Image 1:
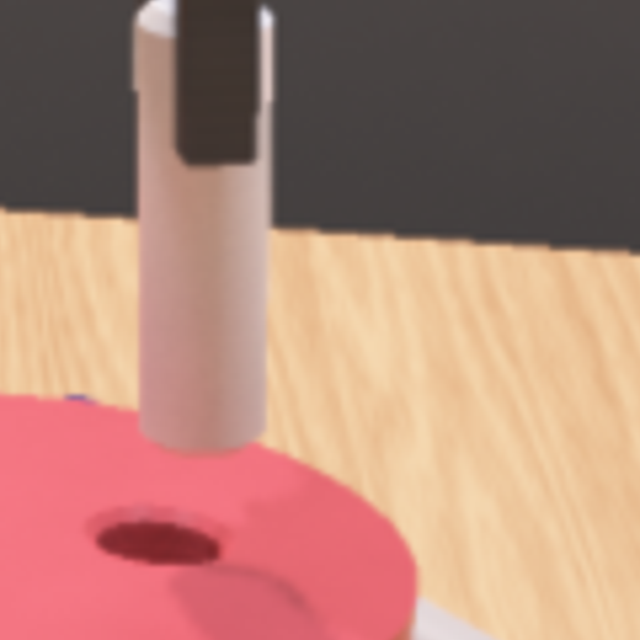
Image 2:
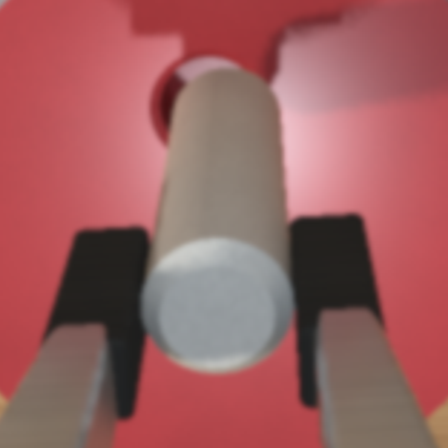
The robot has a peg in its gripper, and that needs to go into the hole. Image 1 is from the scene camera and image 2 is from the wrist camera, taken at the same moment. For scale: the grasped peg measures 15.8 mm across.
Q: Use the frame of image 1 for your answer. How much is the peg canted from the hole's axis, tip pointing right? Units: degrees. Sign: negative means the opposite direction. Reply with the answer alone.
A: +5

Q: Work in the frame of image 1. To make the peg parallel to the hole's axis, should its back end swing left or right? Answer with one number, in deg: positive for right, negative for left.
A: +5

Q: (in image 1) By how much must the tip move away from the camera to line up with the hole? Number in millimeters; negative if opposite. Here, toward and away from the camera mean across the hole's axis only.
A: +3

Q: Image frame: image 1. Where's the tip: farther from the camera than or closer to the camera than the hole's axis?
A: Closer

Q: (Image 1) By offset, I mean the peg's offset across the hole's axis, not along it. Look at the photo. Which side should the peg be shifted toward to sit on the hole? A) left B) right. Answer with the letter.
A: A

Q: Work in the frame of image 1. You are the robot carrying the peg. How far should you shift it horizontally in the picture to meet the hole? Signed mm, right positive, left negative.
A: -4 mm

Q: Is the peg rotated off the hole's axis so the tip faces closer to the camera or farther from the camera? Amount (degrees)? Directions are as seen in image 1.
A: Farther, 1 degree

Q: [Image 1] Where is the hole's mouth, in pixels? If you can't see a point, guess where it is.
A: (159, 535)

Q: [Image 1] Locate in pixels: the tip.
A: (202, 441)

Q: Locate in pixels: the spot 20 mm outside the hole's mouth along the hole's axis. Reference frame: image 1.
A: (174, 386)

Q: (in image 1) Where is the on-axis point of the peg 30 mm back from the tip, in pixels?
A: (203, 210)

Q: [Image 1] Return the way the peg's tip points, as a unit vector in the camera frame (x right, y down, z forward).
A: [0.00, 0.90, 0.44]

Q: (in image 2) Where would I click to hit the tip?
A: (227, 113)

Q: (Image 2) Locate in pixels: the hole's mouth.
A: (209, 108)

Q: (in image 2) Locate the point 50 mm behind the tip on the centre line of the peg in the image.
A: (218, 288)

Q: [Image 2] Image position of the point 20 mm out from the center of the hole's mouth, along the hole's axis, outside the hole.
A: (203, 148)

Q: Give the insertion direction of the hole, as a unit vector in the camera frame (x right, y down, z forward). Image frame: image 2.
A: [-0.03, -0.20, 0.98]

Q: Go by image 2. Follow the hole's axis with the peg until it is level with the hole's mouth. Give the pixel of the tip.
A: (230, 87)

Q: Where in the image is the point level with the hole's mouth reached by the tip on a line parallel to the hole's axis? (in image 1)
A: (191, 546)
